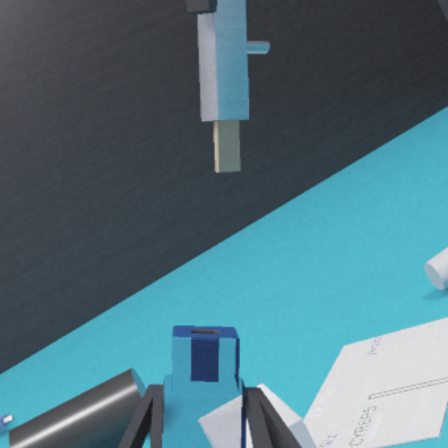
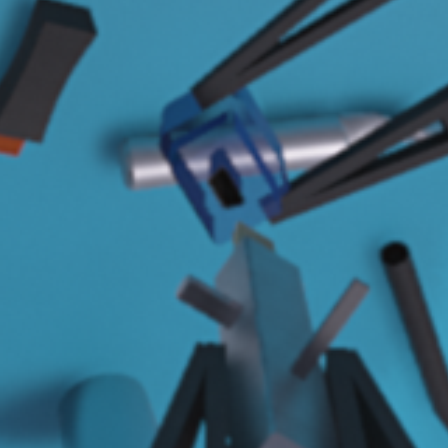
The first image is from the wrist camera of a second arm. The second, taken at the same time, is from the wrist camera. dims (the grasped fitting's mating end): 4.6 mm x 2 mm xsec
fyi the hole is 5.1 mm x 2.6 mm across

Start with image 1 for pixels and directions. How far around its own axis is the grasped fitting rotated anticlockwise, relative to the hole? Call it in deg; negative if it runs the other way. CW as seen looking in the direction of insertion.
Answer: 26.7
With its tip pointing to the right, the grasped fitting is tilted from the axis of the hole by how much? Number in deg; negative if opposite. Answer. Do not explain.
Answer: 3.2
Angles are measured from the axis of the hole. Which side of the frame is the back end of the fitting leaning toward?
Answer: Left
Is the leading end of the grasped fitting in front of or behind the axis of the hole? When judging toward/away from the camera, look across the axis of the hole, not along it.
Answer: in front
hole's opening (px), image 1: [205, 331]
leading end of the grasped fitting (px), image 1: [227, 171]
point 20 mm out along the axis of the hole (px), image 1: [207, 224]
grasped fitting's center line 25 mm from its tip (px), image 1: [221, 29]
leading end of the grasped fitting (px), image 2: [251, 238]
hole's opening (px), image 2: [225, 189]
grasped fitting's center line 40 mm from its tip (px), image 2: [283, 439]
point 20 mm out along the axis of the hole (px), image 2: [228, 248]
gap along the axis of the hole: 30 mm
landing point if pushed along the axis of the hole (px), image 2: [242, 152]
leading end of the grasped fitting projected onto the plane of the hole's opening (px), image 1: [223, 337]
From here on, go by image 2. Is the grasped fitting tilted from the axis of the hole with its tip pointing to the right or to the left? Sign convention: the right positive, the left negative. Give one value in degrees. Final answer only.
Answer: -1.4
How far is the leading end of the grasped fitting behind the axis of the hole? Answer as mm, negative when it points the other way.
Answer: -5
